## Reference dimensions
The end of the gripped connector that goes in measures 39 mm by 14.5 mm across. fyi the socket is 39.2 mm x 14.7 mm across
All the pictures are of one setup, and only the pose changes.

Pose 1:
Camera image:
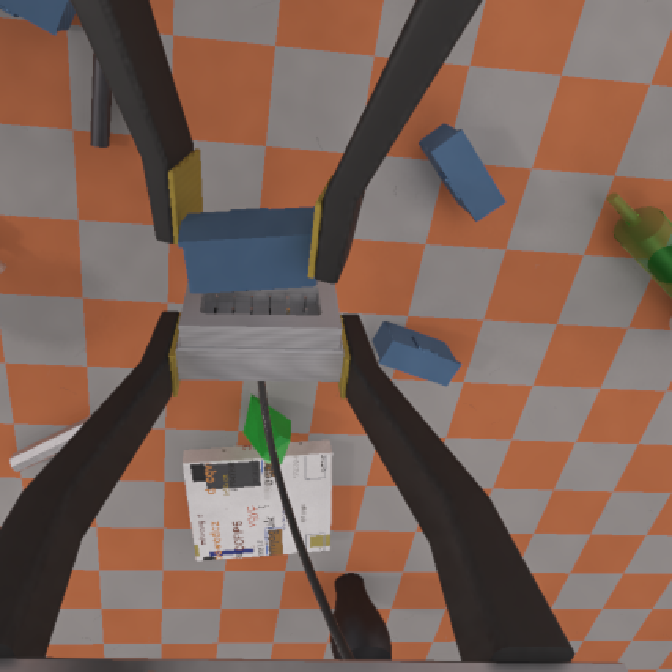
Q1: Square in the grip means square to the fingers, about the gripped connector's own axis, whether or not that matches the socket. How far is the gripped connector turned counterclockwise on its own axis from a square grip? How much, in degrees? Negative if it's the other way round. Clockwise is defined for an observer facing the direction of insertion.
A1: +23
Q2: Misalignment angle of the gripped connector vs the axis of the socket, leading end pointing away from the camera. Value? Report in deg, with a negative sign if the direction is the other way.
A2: +1
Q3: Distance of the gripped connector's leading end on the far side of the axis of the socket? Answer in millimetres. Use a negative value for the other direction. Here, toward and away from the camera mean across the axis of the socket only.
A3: -2
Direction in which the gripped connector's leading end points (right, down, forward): [0.04, 0.80, 0.59]
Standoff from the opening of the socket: 11 mm

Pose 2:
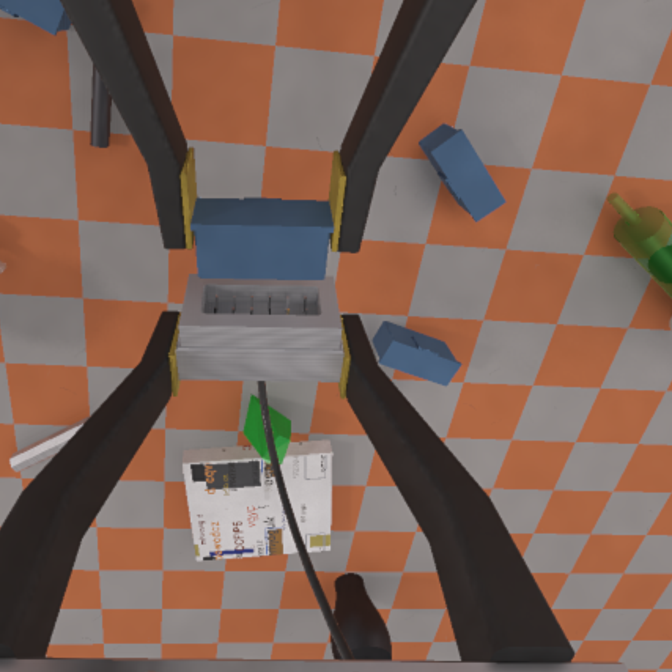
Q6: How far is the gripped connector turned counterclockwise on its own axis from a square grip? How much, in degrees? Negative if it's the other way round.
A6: 0
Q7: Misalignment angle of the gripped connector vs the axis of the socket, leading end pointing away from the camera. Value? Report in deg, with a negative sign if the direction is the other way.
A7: 0
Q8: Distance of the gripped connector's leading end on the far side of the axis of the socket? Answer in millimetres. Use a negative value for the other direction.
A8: 0
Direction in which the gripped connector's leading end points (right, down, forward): [-0.02, 0.81, 0.59]
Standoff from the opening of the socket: 14 mm

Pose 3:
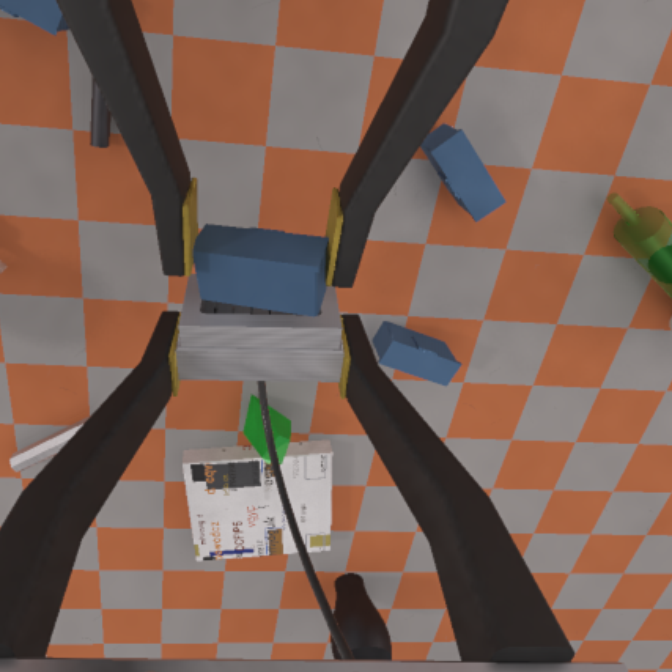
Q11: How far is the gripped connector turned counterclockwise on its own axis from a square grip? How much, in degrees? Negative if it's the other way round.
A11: -16
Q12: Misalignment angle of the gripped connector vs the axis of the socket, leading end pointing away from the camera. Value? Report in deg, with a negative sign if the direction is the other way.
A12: 0
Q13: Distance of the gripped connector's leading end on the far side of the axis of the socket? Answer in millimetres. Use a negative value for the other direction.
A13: -2
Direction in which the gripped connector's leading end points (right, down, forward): [0.07, 0.81, 0.59]
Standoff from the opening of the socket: 4 mm

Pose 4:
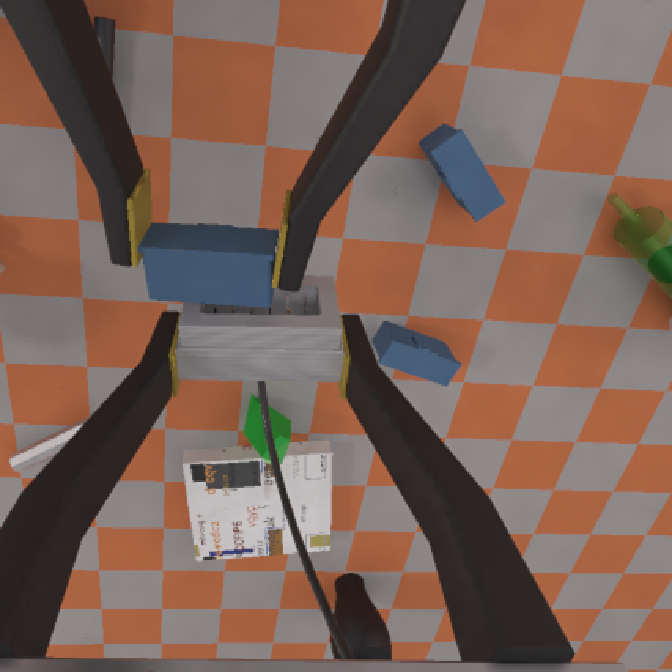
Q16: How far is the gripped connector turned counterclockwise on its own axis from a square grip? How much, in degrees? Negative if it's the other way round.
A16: -2
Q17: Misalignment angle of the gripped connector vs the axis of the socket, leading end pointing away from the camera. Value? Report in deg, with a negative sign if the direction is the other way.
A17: -4
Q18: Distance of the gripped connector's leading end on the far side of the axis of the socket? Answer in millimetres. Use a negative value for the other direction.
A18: -1
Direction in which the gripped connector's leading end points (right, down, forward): [0.00, 0.84, 0.54]
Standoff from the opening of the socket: 5 mm

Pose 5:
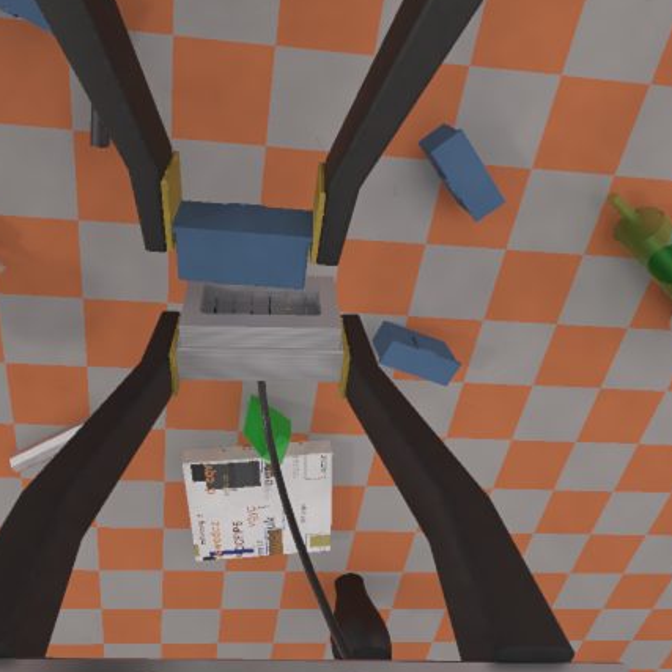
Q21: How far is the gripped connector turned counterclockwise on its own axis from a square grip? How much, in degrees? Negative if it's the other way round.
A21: 0
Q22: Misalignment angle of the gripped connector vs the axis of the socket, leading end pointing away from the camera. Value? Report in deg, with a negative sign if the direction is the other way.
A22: 0
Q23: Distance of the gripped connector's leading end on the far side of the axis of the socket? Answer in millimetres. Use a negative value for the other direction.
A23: 0
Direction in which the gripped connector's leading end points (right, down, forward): [-0.06, 0.81, 0.59]
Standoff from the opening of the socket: 12 mm

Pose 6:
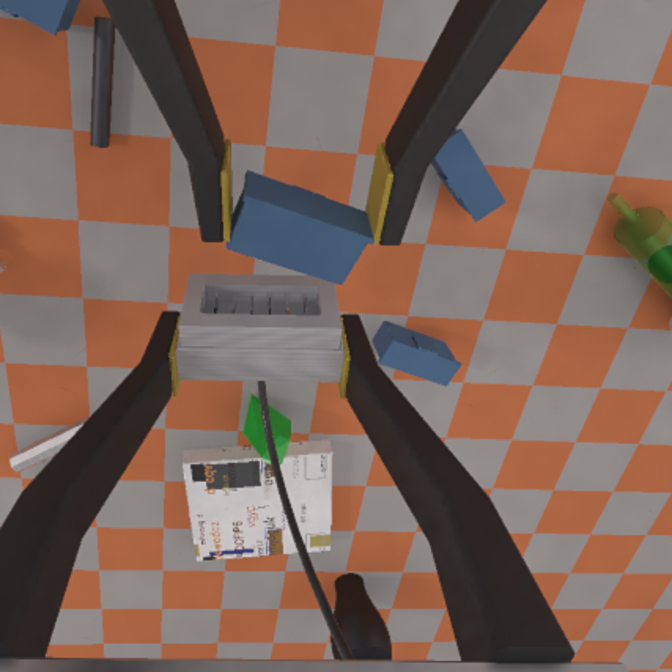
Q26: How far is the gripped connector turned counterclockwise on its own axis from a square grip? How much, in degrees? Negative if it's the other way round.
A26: 0
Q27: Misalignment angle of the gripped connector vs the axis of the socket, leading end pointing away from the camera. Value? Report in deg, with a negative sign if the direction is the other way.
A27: 0
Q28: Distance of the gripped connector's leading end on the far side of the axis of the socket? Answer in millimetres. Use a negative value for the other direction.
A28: +3
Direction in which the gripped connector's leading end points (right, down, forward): [-0.37, 0.75, 0.56]
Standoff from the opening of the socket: 17 mm

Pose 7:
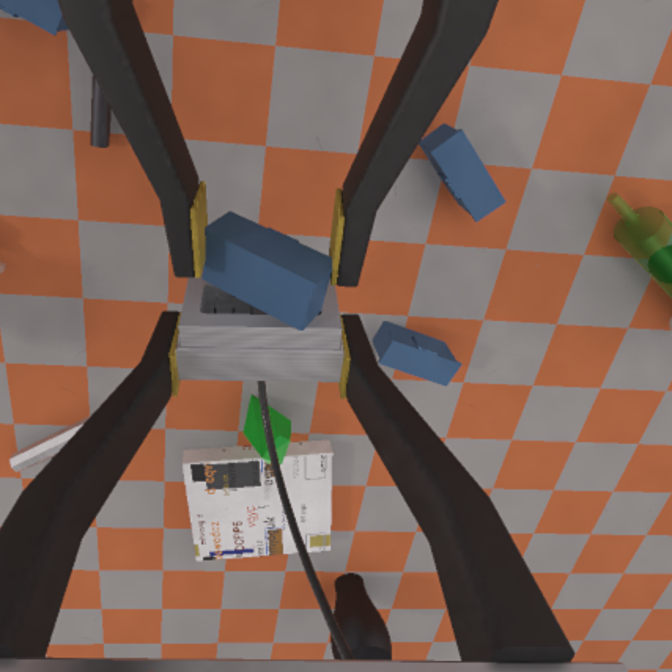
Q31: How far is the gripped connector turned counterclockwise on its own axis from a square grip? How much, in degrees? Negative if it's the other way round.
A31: -28
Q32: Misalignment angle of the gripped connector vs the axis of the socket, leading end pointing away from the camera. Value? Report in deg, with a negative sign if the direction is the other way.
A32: 0
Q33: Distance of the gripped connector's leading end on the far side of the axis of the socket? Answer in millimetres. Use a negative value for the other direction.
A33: 0
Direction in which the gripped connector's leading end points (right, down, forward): [-0.14, 0.80, 0.58]
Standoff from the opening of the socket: 2 mm

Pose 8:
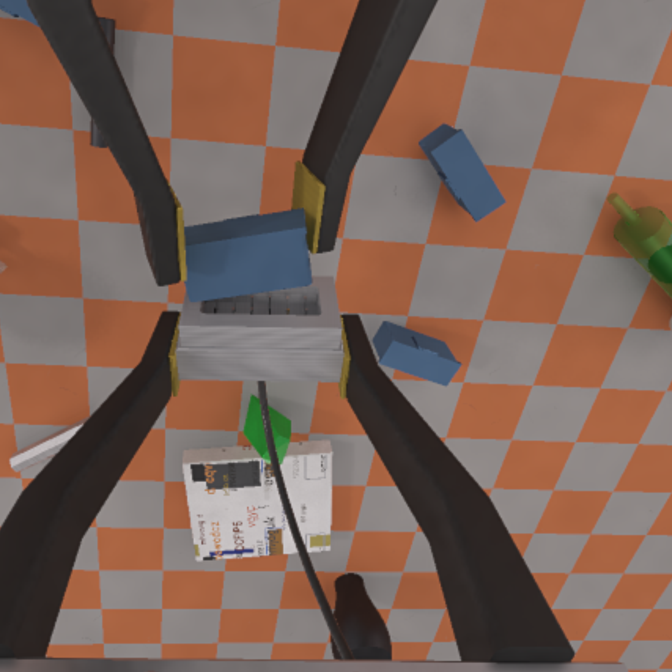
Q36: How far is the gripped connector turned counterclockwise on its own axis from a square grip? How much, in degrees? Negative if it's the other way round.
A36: -25
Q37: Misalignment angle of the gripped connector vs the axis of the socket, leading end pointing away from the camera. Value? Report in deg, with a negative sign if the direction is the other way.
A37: -9
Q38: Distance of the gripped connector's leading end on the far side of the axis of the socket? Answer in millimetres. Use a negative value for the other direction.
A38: -1
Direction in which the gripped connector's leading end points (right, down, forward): [0.18, 0.88, 0.44]
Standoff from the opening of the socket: 8 mm
